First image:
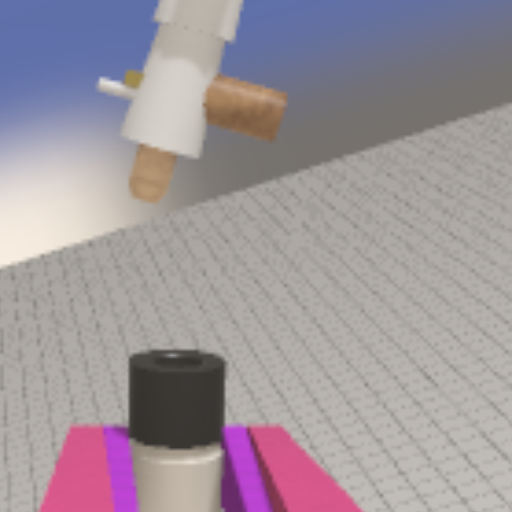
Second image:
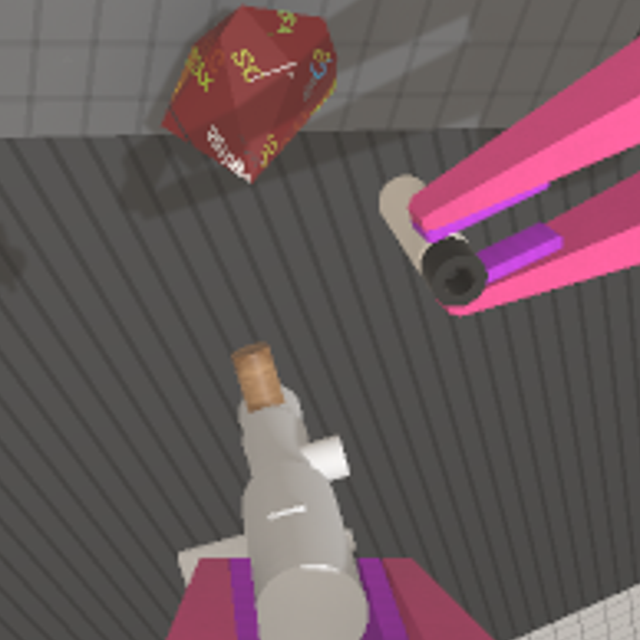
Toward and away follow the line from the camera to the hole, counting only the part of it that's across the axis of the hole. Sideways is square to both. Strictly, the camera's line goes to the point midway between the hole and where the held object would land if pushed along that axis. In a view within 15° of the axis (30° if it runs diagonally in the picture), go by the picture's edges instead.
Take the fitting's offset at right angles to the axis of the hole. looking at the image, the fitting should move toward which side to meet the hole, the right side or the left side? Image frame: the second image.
the right side
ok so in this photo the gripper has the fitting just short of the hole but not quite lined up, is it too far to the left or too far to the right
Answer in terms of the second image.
too far to the left
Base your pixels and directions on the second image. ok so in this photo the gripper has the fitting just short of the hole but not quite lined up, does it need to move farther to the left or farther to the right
farther to the right
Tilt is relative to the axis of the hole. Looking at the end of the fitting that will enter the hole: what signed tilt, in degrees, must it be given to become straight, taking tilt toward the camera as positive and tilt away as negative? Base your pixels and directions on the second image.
15.5°
